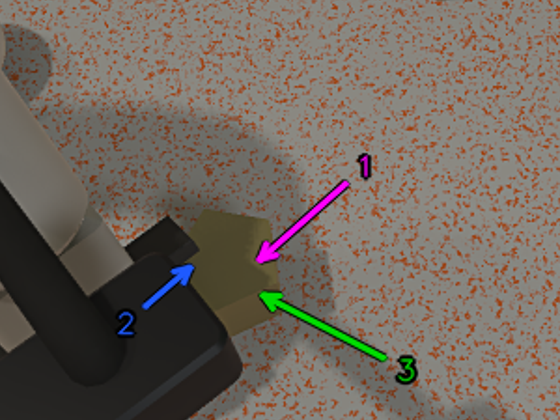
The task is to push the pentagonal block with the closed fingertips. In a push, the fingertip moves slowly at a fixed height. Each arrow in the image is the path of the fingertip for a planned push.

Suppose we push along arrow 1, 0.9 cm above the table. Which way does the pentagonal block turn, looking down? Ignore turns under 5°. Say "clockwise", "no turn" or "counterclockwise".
no turn
